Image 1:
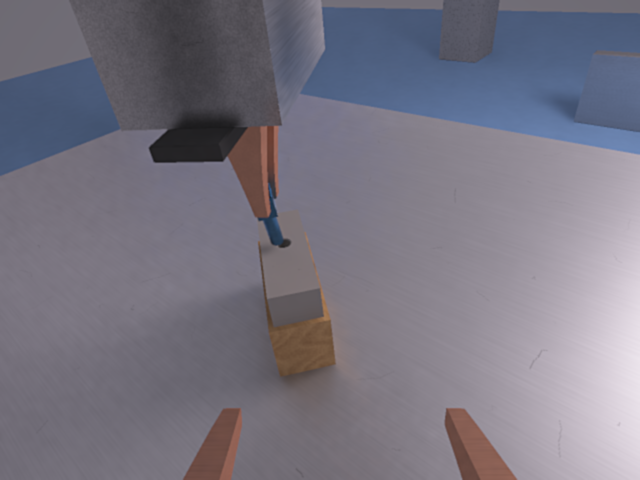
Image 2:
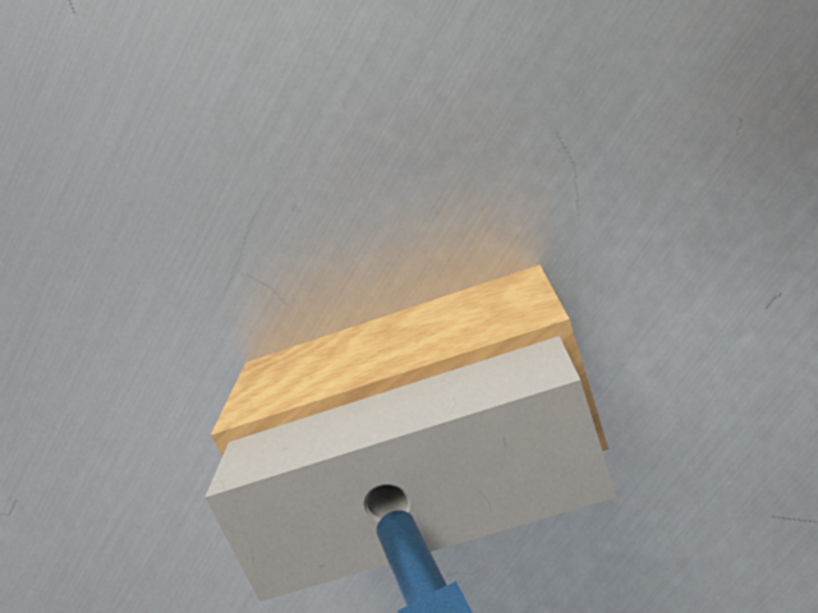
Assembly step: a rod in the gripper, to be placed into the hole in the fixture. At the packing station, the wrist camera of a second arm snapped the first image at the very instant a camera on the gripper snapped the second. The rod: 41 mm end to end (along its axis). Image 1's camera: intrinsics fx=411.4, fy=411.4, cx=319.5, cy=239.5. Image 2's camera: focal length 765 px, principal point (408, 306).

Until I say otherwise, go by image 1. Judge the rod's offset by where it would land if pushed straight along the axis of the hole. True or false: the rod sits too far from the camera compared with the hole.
False

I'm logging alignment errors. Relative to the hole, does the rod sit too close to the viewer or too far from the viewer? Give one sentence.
It sits too close to the viewer.

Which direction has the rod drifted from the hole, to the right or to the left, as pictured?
It has drifted to the left.

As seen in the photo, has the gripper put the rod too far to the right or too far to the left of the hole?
It has put it too far to the left.

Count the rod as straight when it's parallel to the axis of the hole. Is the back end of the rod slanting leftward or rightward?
It slants leftward.

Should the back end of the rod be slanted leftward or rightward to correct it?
It should be slanted rightward.

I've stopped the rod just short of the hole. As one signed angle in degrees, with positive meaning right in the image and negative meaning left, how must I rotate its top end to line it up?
4.9°

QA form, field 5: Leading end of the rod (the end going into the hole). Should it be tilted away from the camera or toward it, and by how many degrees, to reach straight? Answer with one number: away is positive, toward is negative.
-15.6°

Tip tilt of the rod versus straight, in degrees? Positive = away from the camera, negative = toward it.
+15.6°
